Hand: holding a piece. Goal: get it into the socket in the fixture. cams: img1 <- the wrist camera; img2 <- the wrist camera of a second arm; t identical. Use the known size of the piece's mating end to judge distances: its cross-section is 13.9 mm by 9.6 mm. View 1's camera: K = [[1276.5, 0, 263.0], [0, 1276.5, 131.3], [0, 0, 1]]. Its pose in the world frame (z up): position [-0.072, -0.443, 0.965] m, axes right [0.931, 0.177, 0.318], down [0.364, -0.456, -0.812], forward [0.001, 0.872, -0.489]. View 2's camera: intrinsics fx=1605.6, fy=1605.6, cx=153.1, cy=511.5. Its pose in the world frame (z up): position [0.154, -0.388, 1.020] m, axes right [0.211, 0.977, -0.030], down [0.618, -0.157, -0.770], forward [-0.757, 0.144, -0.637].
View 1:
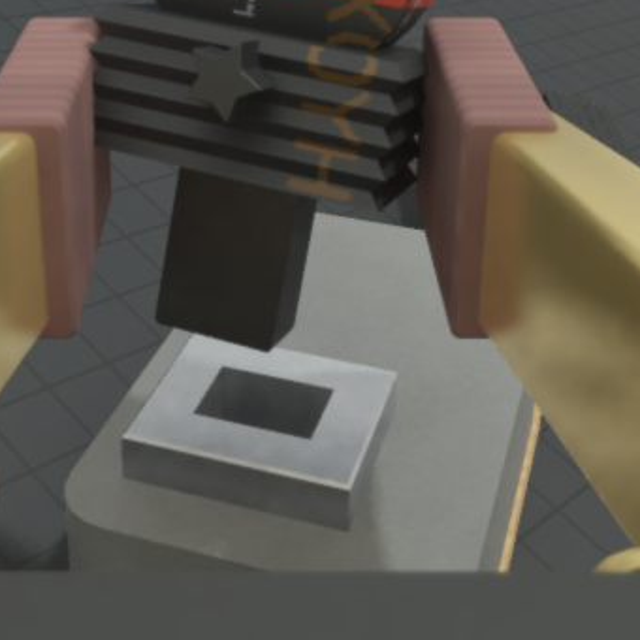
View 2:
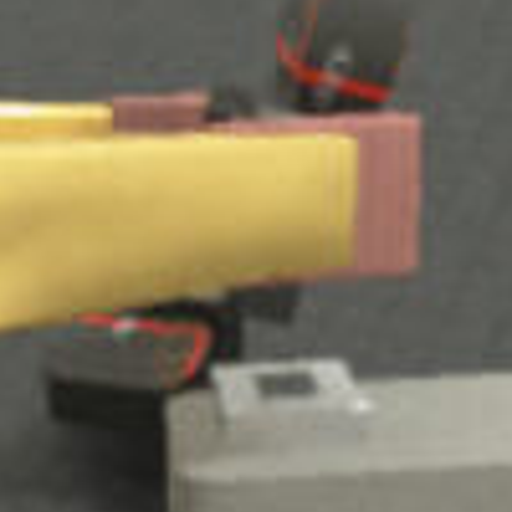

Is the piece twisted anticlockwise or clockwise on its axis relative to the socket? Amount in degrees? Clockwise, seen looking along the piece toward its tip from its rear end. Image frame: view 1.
0 degrees
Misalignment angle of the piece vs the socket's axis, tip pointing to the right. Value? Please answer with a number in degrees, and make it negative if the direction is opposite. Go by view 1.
-9
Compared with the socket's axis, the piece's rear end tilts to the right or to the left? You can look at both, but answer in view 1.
right
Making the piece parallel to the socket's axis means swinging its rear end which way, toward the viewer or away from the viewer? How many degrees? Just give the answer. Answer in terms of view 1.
toward, 15 degrees
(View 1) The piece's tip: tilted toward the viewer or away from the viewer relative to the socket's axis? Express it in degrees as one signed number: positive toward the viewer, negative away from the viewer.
+15
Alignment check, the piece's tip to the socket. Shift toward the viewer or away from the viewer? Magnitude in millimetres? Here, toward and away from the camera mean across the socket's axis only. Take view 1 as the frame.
away, 2.8 mm
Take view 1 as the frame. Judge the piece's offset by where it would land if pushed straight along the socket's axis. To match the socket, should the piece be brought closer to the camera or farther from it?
Farther
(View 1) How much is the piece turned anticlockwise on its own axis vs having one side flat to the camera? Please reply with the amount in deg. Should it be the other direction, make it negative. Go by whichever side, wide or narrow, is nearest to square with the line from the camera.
-15
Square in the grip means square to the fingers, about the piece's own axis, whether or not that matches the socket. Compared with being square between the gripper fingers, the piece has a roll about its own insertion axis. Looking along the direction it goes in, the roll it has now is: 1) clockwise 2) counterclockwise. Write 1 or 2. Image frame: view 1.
1
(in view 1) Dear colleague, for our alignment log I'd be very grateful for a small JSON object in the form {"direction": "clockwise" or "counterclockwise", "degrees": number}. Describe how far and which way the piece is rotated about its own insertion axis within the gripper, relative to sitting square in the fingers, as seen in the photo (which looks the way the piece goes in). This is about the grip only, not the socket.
{"direction": "clockwise", "degrees": 17}
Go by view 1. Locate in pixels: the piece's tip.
[224, 327]
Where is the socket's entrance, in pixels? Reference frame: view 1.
[264, 401]
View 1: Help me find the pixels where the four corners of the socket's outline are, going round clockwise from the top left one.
[222, 365], [334, 389], [310, 439], [192, 413]
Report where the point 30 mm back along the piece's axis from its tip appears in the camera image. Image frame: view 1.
[269, 72]
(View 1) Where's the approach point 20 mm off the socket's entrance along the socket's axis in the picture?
[267, 258]
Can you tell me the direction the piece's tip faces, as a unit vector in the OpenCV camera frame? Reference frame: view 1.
[-0.17, 0.97, 0.16]
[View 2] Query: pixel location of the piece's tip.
[257, 308]
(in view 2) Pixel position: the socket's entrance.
[286, 384]
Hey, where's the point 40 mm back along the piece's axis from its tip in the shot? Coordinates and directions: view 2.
[327, 73]
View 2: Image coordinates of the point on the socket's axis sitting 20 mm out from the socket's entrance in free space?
[284, 267]
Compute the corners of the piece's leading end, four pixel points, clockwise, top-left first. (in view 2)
[228, 291], [278, 303], [288, 327], [235, 314]
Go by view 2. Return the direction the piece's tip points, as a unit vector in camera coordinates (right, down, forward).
[-0.25, 0.88, 0.39]
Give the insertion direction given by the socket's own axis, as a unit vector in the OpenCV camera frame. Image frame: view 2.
[0.05, 0.93, 0.35]
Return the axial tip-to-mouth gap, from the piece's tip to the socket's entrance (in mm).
12.4 mm
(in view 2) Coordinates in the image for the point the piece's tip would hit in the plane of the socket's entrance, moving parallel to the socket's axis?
[259, 379]
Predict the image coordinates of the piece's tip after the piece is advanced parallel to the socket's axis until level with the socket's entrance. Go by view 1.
[224, 415]
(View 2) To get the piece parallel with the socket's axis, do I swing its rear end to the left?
yes
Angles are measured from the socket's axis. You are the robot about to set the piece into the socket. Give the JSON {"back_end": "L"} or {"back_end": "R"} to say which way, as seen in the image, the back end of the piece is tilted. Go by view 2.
{"back_end": "R"}
